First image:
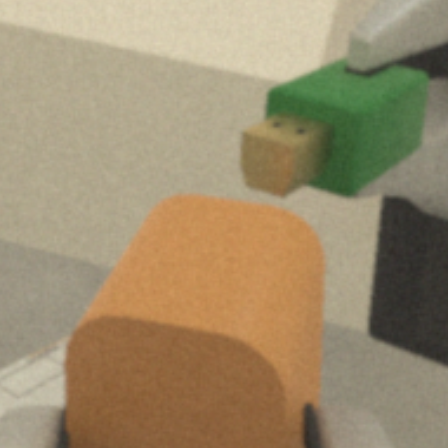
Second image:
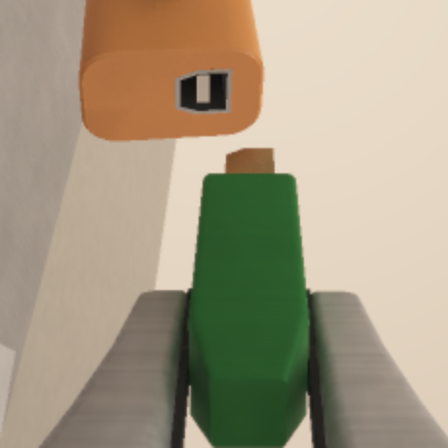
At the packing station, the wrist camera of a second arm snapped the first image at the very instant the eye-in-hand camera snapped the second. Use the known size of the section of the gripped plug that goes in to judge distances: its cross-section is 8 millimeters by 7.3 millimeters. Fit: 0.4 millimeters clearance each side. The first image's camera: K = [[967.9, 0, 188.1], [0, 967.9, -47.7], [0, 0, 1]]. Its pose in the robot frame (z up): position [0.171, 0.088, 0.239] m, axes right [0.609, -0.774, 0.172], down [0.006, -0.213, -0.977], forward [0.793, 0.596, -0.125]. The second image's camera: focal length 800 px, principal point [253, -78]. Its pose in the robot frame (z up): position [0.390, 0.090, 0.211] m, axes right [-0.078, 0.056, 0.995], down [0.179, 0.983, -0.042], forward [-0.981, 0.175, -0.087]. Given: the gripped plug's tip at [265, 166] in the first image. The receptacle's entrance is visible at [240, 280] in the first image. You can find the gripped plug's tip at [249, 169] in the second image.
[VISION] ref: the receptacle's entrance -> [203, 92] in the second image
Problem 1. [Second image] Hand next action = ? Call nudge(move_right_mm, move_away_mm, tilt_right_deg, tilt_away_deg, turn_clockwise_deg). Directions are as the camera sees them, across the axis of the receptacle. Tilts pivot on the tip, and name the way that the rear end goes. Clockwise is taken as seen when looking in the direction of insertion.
nudge(-6.0, -1.3, 5, 18, 1)
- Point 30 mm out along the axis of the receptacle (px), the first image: [288, 163]
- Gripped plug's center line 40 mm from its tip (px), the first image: [385, 100]
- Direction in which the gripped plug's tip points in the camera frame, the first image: [-0.55, 0.09, -0.83]
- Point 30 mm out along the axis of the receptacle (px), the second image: [217, 246]
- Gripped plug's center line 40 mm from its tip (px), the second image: [248, 378]
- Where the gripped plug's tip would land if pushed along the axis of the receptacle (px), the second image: [238, 93]
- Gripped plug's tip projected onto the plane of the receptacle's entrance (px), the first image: [236, 231]
